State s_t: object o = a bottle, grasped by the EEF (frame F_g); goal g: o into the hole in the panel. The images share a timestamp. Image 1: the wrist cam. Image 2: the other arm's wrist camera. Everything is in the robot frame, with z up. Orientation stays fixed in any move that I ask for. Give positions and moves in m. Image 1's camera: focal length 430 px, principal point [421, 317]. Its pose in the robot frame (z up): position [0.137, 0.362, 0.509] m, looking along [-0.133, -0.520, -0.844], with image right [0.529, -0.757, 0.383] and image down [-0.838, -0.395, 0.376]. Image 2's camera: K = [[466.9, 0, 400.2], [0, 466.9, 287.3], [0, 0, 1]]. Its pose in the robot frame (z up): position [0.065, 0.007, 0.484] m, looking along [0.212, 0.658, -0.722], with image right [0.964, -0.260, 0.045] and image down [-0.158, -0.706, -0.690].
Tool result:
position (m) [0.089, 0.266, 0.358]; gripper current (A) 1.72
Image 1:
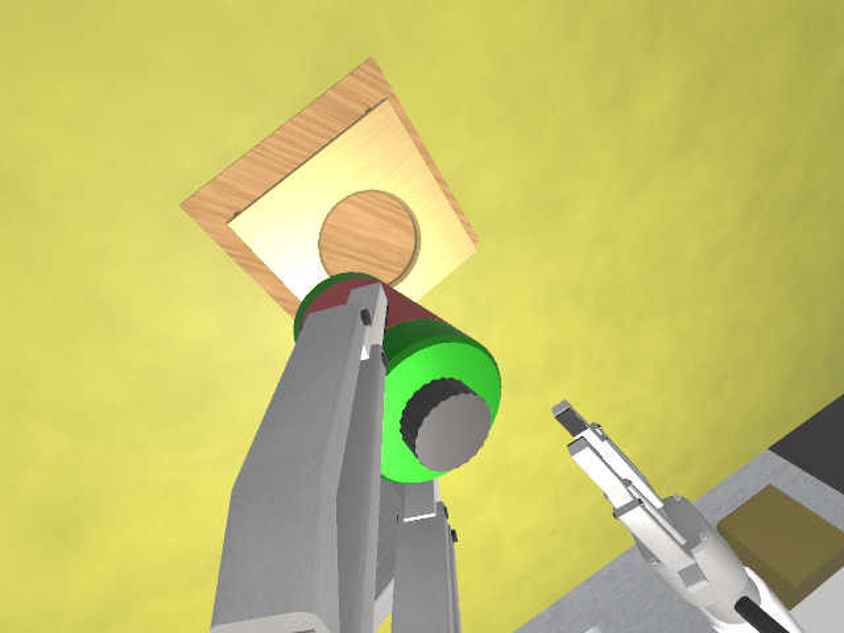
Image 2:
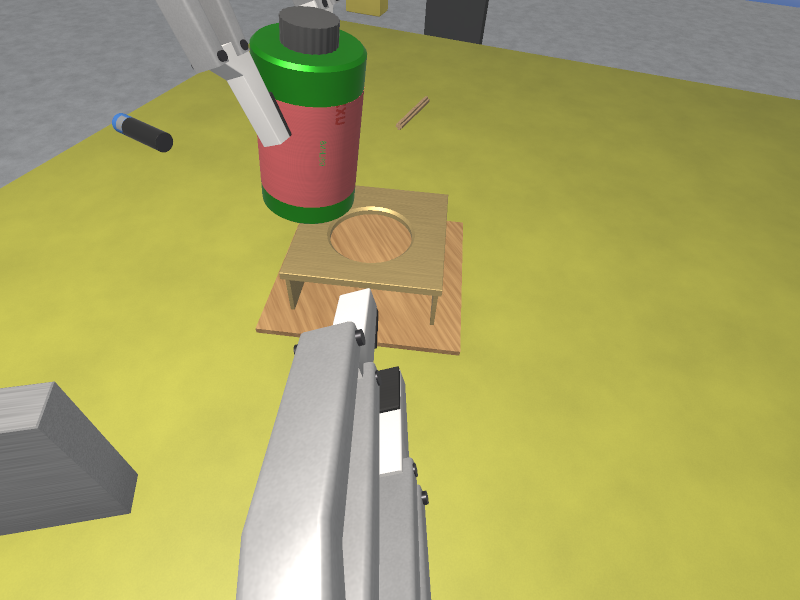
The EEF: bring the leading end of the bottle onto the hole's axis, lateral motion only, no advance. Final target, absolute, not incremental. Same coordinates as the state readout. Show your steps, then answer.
Now at [0.089, 0.266, 0.358]
Move by [0.042, -0.002, 0.000]
x: 0.089 + 0.042 = 0.131
y: 0.266 - 0.002 = 0.264
z: 0.358 + 0.000 = 0.358
Final answer: [0.131, 0.264, 0.358]
